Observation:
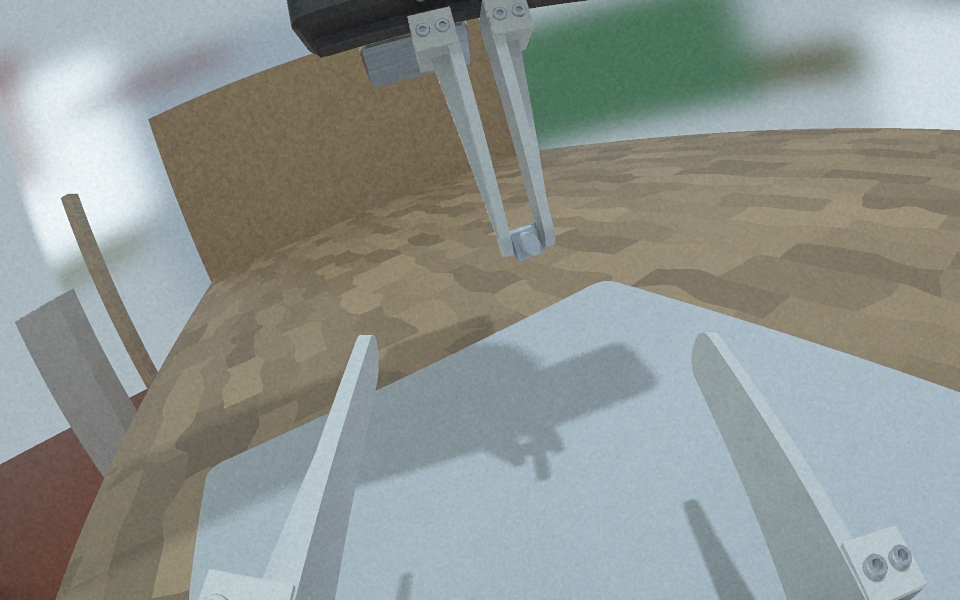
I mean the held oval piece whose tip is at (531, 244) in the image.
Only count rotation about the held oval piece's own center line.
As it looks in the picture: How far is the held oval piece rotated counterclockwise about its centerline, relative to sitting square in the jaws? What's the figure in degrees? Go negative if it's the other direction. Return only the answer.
7

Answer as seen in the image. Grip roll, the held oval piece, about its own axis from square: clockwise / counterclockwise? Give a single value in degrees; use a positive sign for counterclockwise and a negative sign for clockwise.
7
